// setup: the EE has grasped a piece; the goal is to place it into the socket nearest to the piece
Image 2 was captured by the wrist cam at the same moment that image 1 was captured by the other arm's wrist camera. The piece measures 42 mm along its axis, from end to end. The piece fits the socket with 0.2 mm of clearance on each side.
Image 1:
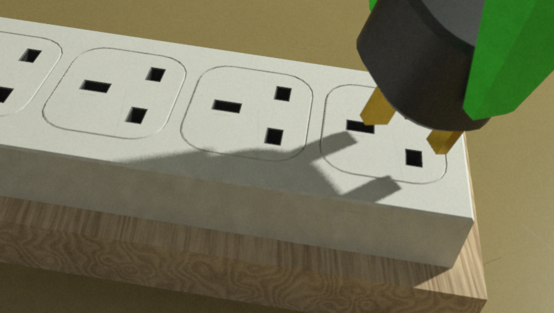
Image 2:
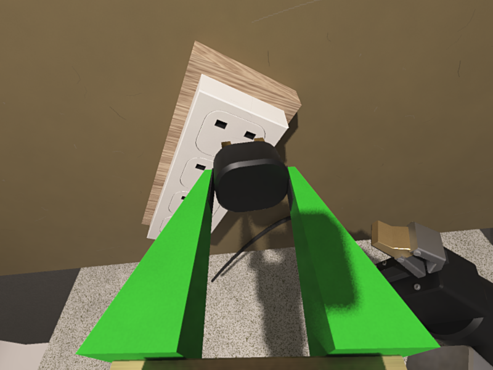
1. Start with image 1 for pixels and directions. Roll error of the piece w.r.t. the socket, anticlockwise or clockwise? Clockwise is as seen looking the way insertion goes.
anticlockwise
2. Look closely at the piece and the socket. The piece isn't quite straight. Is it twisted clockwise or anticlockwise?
anticlockwise
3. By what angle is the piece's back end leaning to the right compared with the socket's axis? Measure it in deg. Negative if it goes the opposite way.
14
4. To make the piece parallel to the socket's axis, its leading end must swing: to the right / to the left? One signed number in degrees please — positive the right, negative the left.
14
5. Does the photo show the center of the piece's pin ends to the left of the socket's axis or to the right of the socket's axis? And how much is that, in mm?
right, 2.1 mm
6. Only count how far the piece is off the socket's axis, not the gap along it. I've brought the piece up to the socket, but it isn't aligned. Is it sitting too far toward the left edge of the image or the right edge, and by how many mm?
The right edge, 2.1 mm
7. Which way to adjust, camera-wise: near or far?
Far.
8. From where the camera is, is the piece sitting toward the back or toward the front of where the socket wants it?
front
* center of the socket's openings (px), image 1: (383, 130)
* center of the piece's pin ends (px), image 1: (393, 121)
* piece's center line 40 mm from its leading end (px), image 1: (465, 10)
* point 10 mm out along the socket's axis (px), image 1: (390, 106)
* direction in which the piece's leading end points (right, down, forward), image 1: [-0.33, 0.67, 0.67]
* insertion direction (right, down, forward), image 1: [-0.09, 0.72, 0.69]
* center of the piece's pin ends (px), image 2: (243, 154)
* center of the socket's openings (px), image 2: (230, 140)
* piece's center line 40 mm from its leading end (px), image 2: (252, 187)
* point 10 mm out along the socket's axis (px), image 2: (230, 149)
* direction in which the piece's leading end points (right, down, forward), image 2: [-0.15, -0.57, 0.81]
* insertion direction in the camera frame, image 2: [-0.05, -0.75, 0.66]
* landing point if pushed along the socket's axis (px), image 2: (242, 143)
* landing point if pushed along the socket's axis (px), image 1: (385, 150)
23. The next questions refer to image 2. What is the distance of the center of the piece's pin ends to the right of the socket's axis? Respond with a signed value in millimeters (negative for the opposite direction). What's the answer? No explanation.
8.7
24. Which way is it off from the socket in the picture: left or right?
Right
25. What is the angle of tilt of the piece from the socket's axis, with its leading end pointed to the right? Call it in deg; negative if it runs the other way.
-6
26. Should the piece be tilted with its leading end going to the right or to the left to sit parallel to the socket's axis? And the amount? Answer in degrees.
right, 6 degrees
